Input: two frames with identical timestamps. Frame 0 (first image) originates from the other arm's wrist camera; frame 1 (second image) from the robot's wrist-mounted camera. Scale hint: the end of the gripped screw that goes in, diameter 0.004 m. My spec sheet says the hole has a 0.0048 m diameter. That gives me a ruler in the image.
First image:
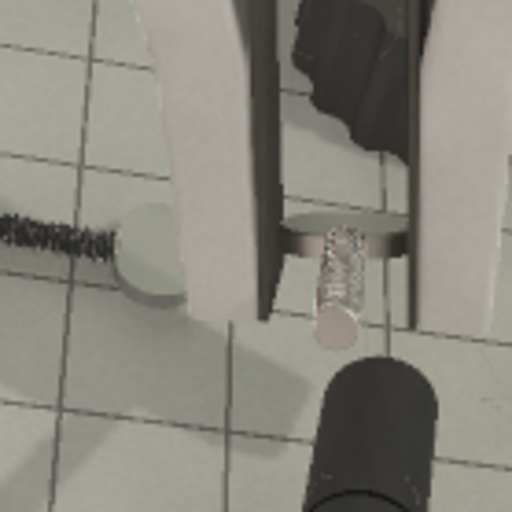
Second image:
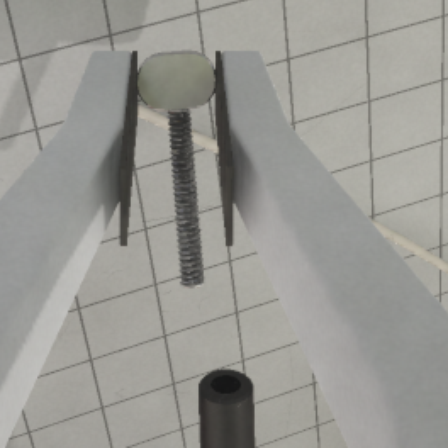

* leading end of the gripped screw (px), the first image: (335, 329)
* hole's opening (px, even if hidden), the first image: (380, 405)
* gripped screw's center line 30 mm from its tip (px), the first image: (346, 239)
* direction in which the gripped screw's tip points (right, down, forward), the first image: [-0.02, 0.30, -0.95]
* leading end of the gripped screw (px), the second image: (192, 284)
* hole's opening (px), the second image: (225, 384)
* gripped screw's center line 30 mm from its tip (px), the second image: (177, 90)
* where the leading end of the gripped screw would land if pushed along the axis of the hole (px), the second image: (195, 379)
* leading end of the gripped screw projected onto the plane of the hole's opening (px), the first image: (318, 420)

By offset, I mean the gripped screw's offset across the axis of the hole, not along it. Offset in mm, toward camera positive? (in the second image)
-1 mm

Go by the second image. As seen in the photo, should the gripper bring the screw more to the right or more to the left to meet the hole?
It should bring it more to the right.

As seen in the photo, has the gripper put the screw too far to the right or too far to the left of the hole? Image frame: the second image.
It has put it too far to the left.

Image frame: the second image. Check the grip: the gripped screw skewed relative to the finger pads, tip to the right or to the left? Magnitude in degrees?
right, 5°

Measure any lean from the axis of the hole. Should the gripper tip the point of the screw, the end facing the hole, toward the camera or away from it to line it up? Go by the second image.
Away from it
